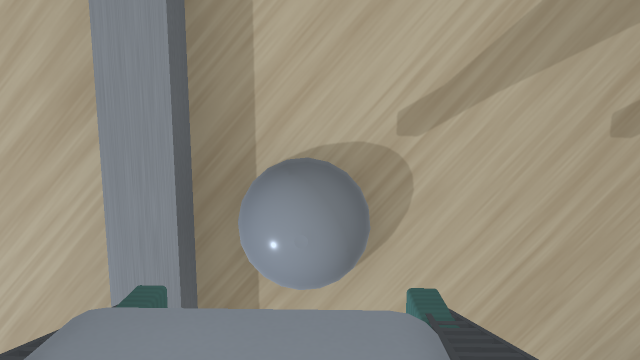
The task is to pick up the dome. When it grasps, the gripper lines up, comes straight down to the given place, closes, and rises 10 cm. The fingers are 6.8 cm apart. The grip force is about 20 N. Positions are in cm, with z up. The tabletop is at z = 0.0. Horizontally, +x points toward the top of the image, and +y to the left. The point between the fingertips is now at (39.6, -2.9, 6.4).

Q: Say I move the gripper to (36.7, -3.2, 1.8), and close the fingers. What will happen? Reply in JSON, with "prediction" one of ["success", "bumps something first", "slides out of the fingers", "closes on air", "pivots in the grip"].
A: {"prediction": "closes on air"}

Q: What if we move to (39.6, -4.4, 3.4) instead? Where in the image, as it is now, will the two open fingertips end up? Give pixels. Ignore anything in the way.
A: (237, 265) and (433, 267)

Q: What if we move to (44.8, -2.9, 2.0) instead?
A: (200, 113) and (389, 115)

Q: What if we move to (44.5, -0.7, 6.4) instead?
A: (77, 127) and (328, 128)

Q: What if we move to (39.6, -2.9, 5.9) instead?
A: (173, 293) and (403, 296)

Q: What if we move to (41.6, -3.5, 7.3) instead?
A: (174, 241) and (437, 243)

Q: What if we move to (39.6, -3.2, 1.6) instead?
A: (216, 249) and (392, 251)
